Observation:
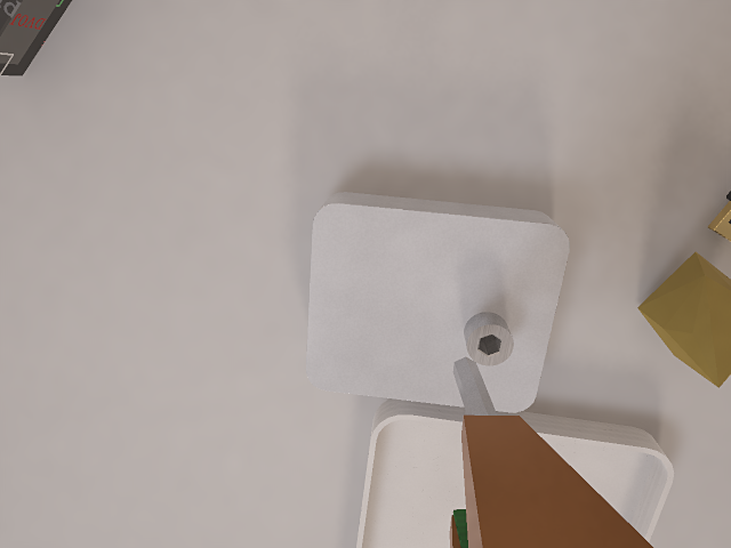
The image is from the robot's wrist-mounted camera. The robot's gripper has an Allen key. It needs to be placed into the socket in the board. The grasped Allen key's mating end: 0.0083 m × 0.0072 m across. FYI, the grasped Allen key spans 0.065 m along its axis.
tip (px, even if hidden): (464, 366)
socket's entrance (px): (490, 345)
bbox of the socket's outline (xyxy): [478, 335, 501, 355]
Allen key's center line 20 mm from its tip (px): (478, 406)
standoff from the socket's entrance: 15.5 mm
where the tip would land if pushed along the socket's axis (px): (459, 344)

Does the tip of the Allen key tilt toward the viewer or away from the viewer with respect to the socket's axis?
toward
